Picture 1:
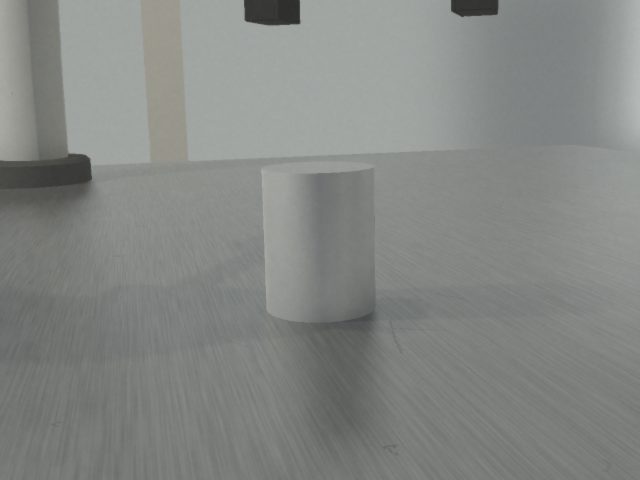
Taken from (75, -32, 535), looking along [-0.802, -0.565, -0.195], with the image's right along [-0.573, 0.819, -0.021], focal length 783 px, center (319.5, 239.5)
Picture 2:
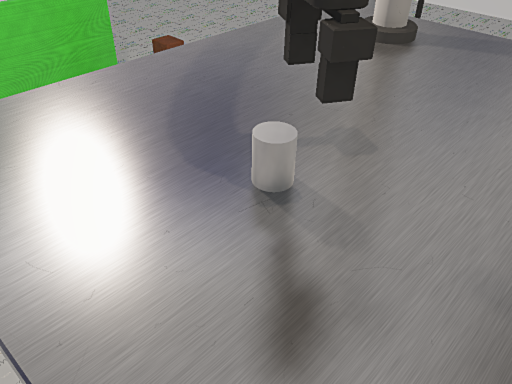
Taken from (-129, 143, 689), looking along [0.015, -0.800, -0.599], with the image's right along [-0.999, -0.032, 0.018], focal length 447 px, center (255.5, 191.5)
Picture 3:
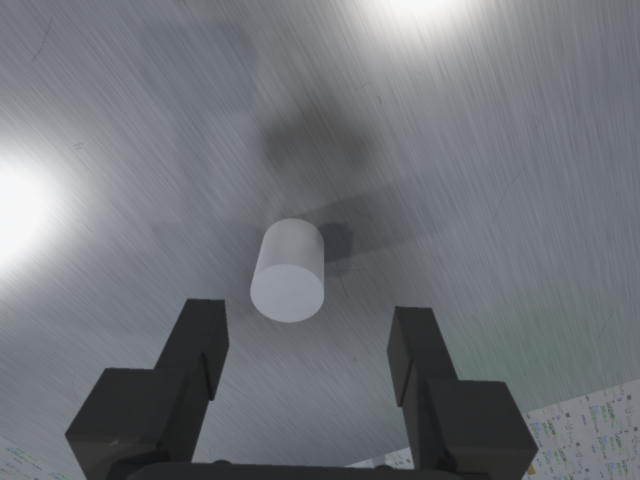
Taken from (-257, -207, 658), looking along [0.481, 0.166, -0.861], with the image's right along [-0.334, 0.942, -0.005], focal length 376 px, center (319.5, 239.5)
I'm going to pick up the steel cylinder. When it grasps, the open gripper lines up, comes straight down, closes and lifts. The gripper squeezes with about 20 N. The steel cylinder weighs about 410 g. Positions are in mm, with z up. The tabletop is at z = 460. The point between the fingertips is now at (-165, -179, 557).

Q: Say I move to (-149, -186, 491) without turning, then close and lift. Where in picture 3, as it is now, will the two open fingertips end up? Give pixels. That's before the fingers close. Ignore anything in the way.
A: (234, 253) and (345, 258)

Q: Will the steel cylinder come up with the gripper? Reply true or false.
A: true

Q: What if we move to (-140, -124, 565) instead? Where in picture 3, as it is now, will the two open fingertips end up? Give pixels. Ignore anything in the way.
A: (343, 415) and (489, 420)

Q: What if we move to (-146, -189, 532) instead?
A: (206, 308) and (341, 313)
